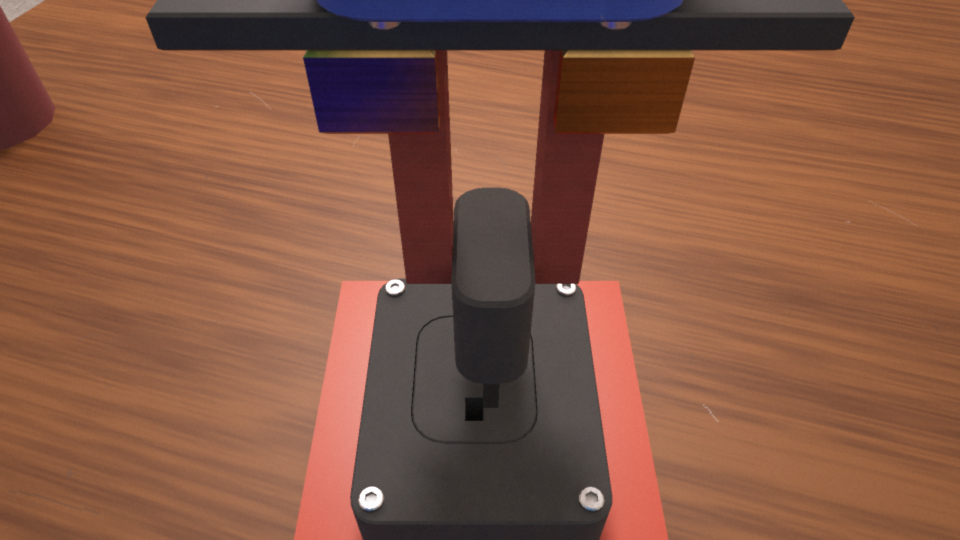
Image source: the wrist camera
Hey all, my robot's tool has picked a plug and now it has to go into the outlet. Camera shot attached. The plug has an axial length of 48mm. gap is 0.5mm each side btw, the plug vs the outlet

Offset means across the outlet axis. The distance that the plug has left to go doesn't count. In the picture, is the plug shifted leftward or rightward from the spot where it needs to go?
It's shifted rightward.

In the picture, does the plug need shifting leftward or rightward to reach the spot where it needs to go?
It needs shifting leftward.

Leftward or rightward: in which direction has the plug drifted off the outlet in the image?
Rightward

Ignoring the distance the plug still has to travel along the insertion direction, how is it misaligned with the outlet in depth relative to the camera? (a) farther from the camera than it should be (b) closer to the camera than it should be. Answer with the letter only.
a

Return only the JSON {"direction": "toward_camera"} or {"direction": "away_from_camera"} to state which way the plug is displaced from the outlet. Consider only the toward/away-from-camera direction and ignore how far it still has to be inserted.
{"direction": "away_from_camera"}

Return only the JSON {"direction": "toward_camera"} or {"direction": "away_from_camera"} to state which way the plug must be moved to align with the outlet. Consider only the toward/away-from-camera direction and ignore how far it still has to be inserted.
{"direction": "toward_camera"}
